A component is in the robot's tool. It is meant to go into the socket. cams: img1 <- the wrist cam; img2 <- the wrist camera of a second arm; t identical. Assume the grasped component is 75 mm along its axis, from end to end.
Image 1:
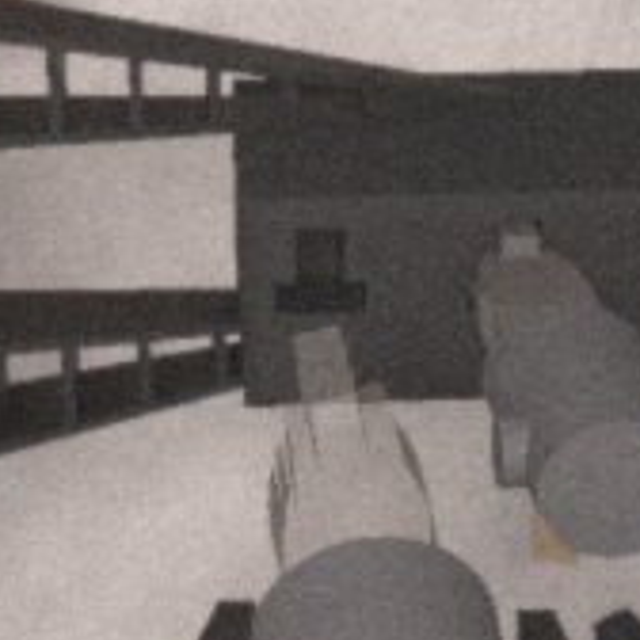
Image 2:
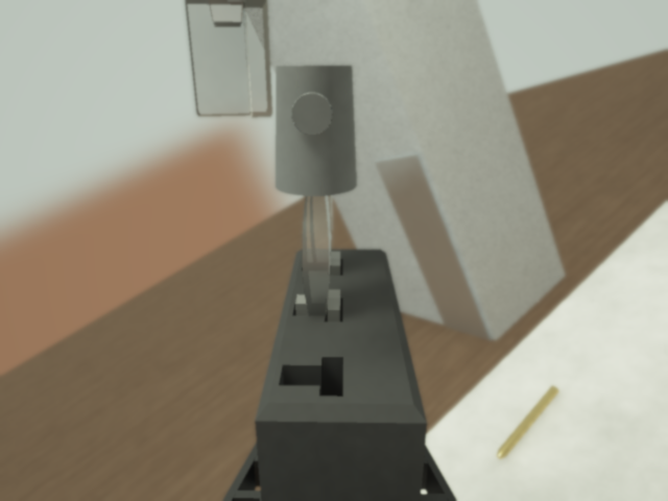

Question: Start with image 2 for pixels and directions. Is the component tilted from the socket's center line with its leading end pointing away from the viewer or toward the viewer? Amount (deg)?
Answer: 0°
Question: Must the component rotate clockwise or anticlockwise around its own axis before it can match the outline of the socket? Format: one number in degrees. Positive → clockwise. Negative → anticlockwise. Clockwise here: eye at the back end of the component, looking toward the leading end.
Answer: 13
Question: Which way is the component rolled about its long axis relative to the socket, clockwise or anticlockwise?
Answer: anticlockwise
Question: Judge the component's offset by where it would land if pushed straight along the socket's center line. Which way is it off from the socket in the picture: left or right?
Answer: Left
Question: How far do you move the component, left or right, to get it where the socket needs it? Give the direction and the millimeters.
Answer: 11.8 mm right
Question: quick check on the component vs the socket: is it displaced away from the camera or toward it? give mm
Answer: toward the camera, 1.3 mm
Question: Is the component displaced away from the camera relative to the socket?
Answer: No
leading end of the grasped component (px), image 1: x=327, y=374
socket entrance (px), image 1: x=319, y=271
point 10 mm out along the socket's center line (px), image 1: x=325, y=300
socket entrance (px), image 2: x=311, y=375
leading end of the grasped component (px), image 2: x=234, y=114
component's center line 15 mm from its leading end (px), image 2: x=226, y=13
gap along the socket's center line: 53.8 mm
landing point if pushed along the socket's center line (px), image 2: x=255, y=383
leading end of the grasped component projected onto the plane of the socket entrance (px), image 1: x=298, y=197
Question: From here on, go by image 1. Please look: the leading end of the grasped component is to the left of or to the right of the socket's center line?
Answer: left
